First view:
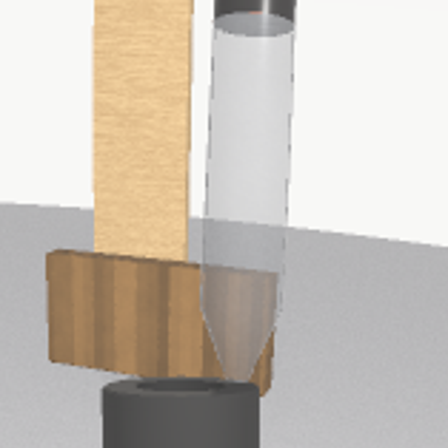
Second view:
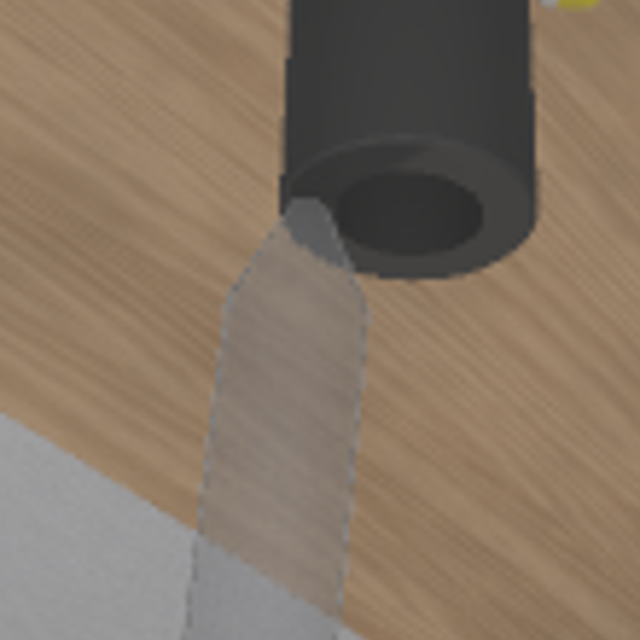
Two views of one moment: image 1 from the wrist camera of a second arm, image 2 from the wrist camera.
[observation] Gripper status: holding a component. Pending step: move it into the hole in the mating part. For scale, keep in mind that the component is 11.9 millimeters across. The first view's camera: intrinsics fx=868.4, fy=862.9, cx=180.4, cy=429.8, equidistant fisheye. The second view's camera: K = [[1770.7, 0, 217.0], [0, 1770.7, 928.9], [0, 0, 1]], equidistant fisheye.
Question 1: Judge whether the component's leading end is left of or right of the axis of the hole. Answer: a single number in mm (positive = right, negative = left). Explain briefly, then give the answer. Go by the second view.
Tip at (308,206), hole at (408,215)
Gap along the axis ≈ 0.2 mm
Pushed straight in, it lands at (308,204)
Its miss has a component of 100.1 px left
Scale that way ≈ 11.64 px/mm
Offset = 100.1 / 11.64 = 8.6 mm
=> -8.6
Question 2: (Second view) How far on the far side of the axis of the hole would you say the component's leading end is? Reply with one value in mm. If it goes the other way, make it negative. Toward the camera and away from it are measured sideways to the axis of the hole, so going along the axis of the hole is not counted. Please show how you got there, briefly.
The second view: tip at (308,206), hole at (408,215)
The first view: tip at (236,381), hole at (180,385)
Let g be the gap along the axis, d the offset away from the second view's camera, and s the offset to the right in the second view
s ≈ -8.6 mm
In the second view it looks -0.6 mm out along the axis: 0.82 g + 0.57 d + 0.02 s = -0.6
In the first view it looks 0.6 mm out along the axis: 0.99 g + 0.11 d - 0.06 s = 0.6
Solving: g = 0.2 mm, d = -1.0 mm
=> -1.0
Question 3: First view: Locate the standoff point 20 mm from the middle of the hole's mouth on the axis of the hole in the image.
(180,244)
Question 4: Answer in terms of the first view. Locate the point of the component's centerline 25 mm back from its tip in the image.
(246,209)
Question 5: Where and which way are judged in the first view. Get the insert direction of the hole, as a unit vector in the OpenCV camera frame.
[0.00, 0.98, 0.18]
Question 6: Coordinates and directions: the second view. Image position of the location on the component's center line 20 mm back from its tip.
(286,405)
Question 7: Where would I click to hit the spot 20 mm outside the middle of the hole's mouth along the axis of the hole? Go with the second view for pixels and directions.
(405,414)
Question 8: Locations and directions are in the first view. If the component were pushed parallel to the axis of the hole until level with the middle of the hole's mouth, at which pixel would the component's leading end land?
(236,382)
